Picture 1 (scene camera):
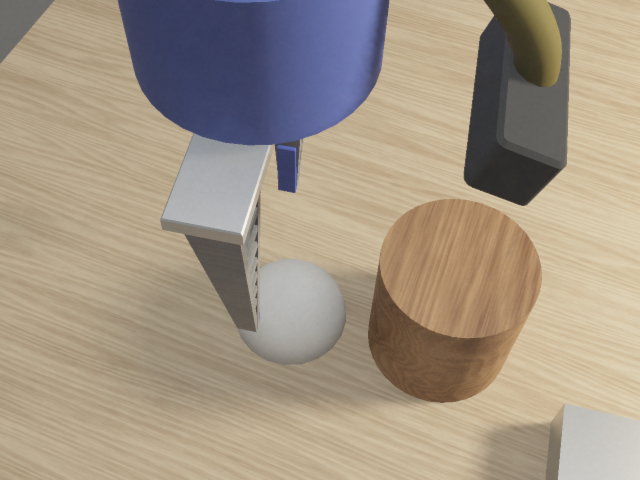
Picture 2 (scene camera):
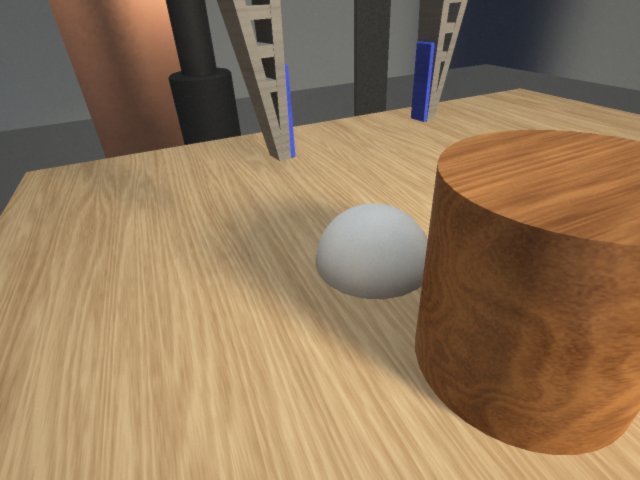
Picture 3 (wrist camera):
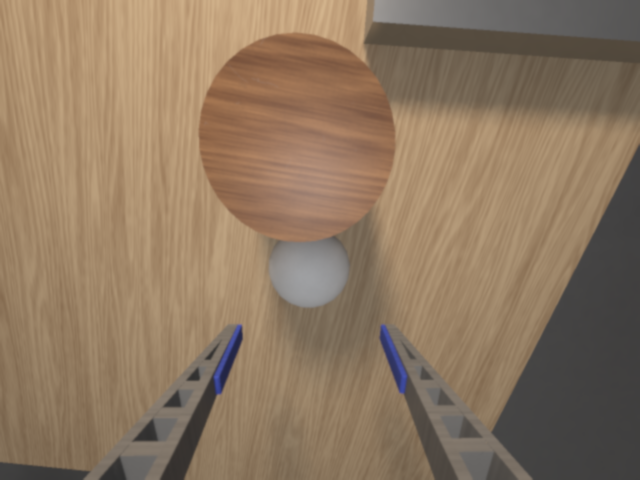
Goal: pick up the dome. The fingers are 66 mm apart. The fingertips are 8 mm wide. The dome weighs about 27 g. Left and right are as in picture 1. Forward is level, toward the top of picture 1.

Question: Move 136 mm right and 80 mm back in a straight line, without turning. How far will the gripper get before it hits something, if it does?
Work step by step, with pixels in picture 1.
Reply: Path of the gripper's tip: [269, 251] to [609, 427]
Height above the table: 60 mm to 60 mm
After 49 mm, a finger hits the cylinder at [392, 226].
Answer: About 49 mm
